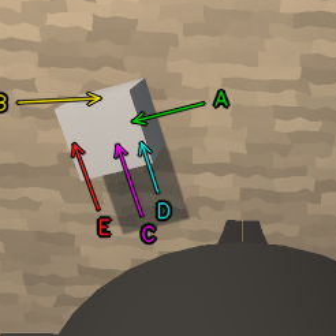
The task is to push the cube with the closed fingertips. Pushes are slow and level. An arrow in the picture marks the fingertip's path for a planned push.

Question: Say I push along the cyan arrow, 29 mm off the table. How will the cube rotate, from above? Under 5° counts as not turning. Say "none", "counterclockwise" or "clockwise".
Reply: counterclockwise
